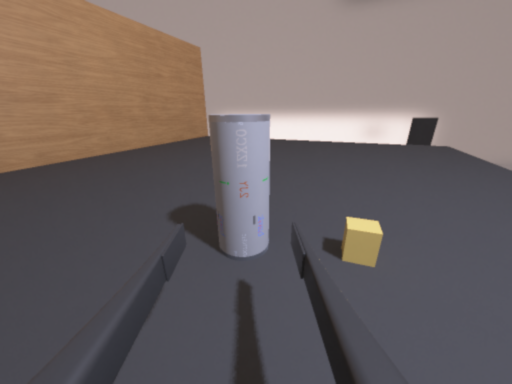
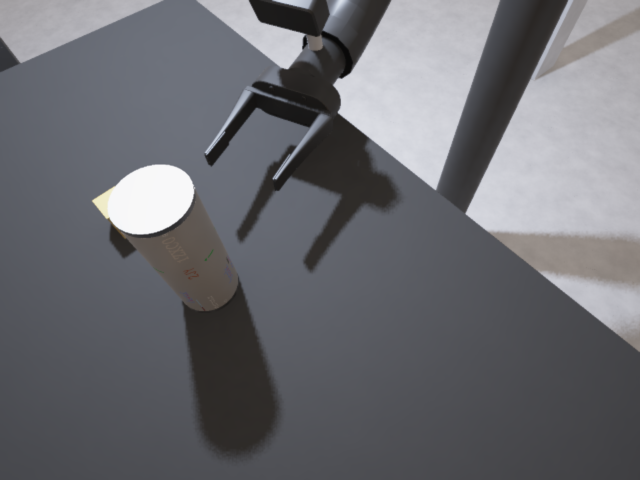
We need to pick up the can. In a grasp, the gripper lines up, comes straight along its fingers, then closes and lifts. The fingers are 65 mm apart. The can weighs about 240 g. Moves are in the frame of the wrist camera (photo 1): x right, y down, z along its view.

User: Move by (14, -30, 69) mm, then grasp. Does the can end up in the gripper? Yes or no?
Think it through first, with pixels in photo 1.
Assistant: Open fingertips: (224, 187) and (293, 186)
Their height above the table: 70 mm
Way in: a finger hits the can at (222, 200).
Answer: No

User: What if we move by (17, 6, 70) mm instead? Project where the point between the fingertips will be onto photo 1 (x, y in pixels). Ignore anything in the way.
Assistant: (262, 224)

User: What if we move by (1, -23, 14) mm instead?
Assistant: (241, 195)

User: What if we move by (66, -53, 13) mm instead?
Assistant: (337, 151)

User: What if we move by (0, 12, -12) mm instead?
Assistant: (236, 260)
